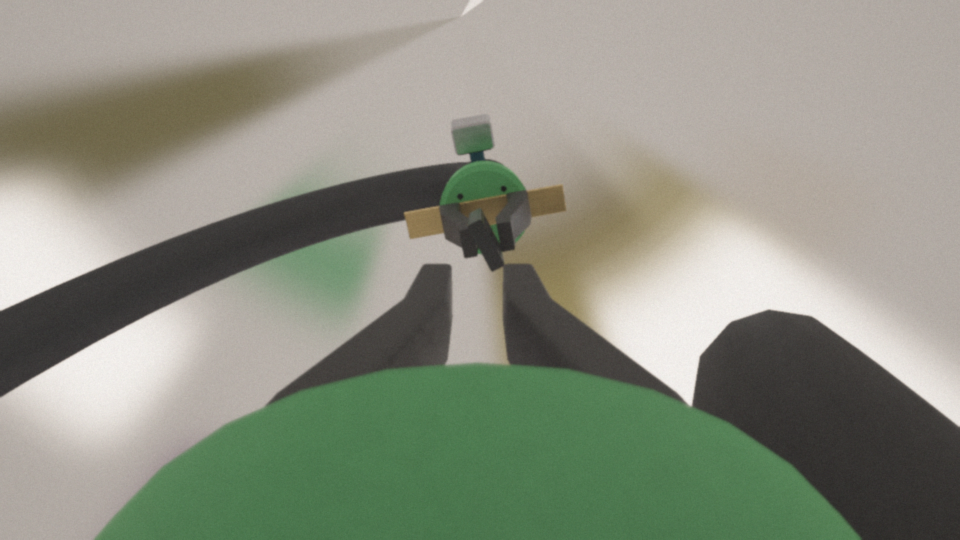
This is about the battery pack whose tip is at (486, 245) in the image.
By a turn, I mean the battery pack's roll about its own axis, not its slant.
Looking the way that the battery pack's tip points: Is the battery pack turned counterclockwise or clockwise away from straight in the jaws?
Clockwise
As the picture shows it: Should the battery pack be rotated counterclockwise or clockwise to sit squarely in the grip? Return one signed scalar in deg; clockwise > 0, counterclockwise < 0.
+17
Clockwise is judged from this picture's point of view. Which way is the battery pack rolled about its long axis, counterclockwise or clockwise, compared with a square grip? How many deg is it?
17° counterclockwise
